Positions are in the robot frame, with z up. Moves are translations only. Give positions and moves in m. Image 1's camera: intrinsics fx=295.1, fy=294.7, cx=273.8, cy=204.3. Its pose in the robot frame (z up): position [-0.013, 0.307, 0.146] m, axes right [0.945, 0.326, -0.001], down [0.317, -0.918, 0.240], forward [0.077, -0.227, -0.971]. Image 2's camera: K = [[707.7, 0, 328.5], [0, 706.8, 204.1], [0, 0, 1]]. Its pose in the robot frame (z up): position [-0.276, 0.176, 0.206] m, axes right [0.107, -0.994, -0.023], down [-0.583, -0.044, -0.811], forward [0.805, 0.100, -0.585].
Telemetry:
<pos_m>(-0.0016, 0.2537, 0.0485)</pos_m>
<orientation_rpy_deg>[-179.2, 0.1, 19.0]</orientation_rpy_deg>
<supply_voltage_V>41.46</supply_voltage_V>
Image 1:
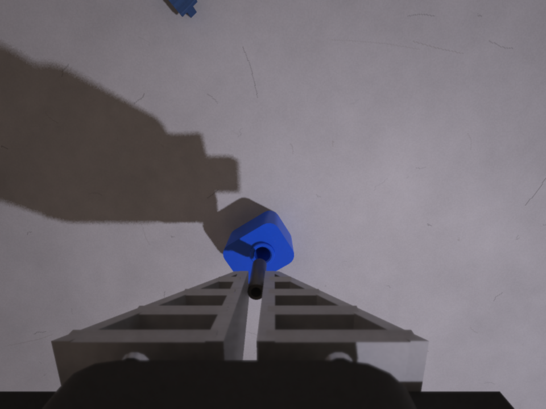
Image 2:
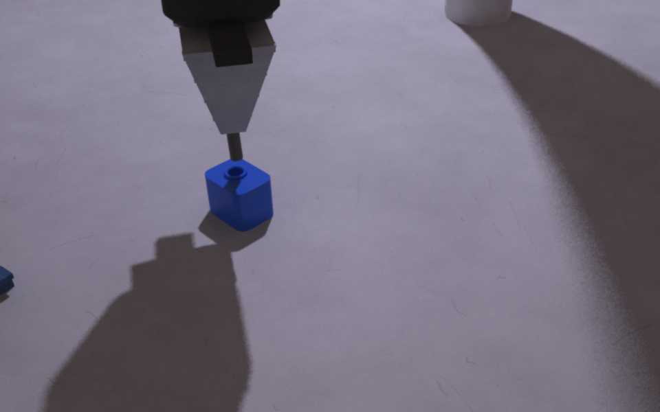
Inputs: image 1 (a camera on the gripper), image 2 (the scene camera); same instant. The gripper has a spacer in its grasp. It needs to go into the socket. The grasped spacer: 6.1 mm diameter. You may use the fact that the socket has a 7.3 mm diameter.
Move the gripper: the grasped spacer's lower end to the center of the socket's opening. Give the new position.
(-0.0012, 0.2552, 0.0407)

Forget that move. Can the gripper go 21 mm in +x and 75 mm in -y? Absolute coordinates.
(0.0194, 0.1787, 0.0485)
